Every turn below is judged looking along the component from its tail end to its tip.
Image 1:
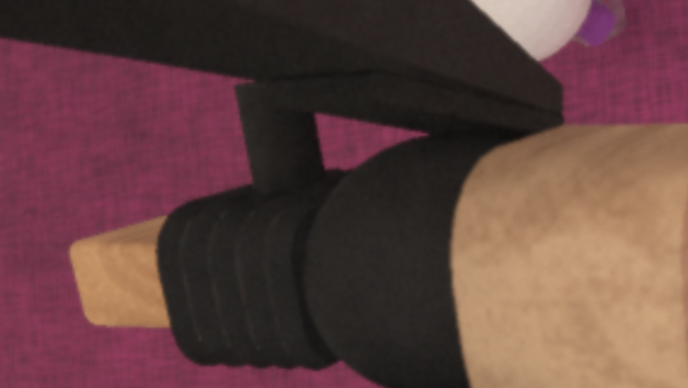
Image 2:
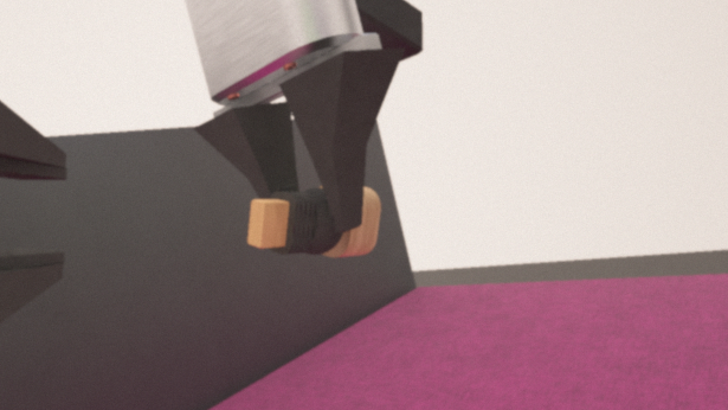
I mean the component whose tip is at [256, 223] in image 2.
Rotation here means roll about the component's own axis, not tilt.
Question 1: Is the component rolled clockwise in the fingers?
no
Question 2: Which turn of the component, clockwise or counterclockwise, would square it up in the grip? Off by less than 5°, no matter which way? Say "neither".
clockwise
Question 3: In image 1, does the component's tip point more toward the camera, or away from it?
away
